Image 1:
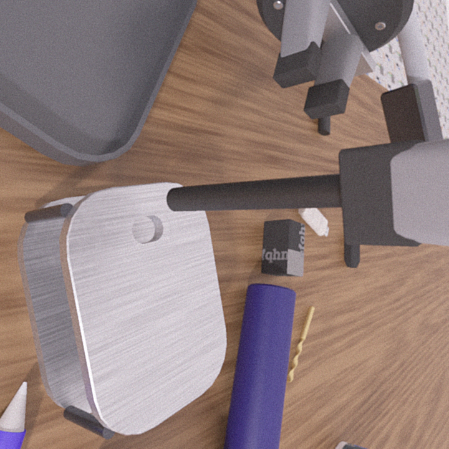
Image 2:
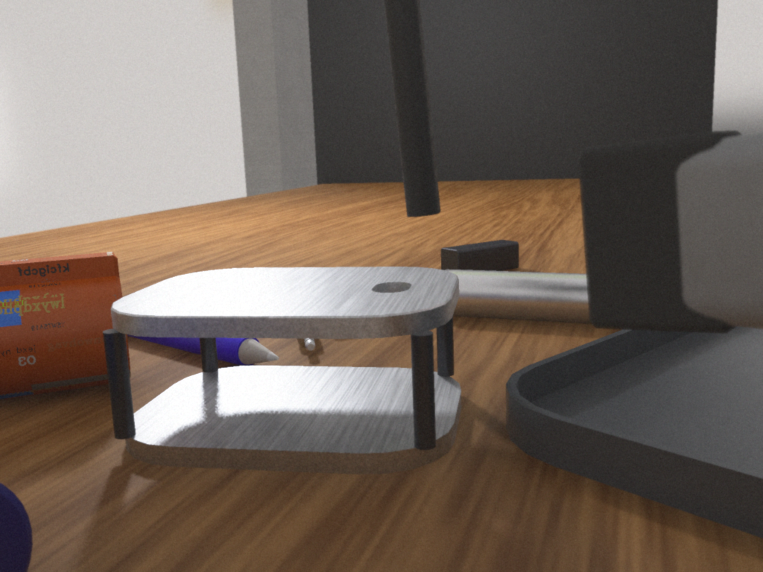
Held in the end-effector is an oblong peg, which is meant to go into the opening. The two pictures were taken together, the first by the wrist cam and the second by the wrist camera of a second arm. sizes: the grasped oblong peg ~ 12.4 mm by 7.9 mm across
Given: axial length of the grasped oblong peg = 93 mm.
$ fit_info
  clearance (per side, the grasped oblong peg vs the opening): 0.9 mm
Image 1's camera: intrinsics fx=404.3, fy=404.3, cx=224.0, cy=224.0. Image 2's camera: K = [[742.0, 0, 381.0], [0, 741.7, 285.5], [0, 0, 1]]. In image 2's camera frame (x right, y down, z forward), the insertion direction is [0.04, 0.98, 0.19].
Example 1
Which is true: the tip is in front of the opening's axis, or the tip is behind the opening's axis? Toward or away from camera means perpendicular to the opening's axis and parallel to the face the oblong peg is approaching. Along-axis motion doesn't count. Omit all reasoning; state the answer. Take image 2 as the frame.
In front
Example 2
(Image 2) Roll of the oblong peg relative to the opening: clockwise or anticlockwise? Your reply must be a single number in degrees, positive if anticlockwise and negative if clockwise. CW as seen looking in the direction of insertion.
0
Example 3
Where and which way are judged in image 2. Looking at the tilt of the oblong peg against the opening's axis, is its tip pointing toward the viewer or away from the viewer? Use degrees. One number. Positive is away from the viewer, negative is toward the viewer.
-1
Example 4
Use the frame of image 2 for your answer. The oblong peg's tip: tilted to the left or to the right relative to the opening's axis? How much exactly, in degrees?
Right, 4°
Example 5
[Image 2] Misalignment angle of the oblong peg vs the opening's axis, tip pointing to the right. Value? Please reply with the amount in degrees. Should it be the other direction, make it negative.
4
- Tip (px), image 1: (180, 198)
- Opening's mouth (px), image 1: (148, 229)
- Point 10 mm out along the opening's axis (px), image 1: (166, 227)
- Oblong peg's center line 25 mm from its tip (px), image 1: (239, 195)
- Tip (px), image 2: (424, 213)
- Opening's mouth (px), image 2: (391, 287)
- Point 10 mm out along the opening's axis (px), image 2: (390, 248)
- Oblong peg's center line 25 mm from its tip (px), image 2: (413, 111)
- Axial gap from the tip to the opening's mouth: 19 mm
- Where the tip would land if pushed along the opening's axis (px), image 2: (426, 287)
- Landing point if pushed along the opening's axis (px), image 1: (145, 204)
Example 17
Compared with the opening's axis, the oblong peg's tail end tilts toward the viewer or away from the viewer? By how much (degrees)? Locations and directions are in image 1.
0°
